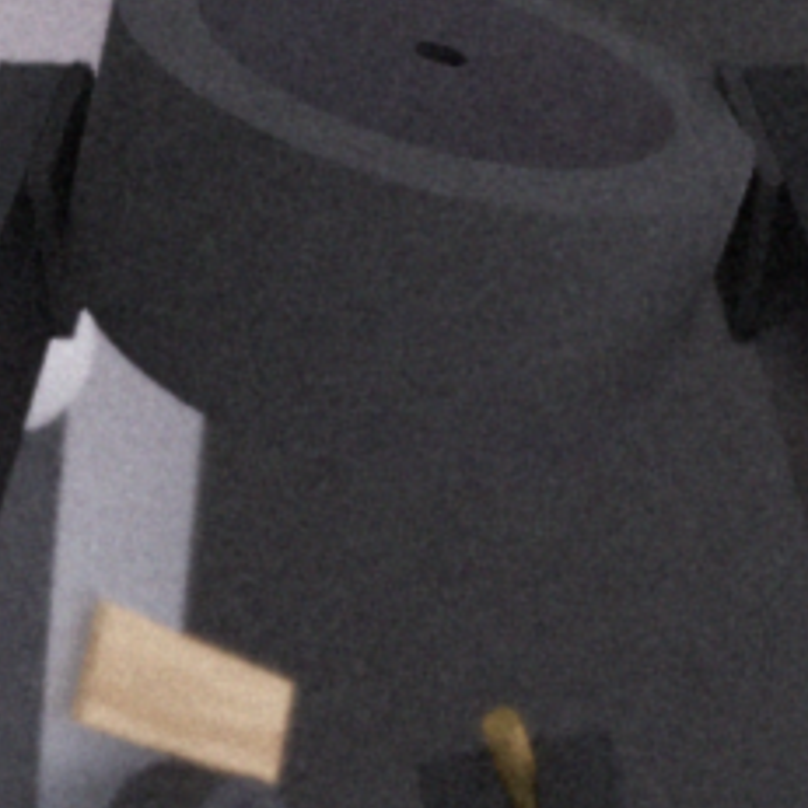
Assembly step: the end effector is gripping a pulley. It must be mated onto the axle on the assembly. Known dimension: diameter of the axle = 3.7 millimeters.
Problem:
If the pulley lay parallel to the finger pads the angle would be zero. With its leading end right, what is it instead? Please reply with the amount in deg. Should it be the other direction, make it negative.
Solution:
-15

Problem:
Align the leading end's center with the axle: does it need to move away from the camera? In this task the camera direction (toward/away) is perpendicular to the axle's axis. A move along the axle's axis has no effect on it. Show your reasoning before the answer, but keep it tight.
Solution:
Leading end at [368, 298], axle at [501, 722]
Gap along the axis ≈ 51.3 mm
Pushed straight on, it lands at [494, 693]
Its miss has a component of 29.5 px away from the camera
Scale that way ≈ 7.39 px/mm
Offset = 29.5 / 7.39 = 4.0 mm
Answer: No

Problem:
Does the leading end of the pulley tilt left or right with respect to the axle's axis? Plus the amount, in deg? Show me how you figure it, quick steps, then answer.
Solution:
Leading end at [368, 298]
20 mm back along its center line: [434, 74]
If it were straight, that would be at [303, 81]
The difference has a component of 128.3 px right
At about 13.43 px/mm, that's 128.3 / 13.43 = 9.6 mm
Its back end leans asin(9.6 / 20) = 29° that way, so its leading end points left
Answer: Left, 29°
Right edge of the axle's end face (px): [519, 717]
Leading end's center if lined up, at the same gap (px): [372, 326]
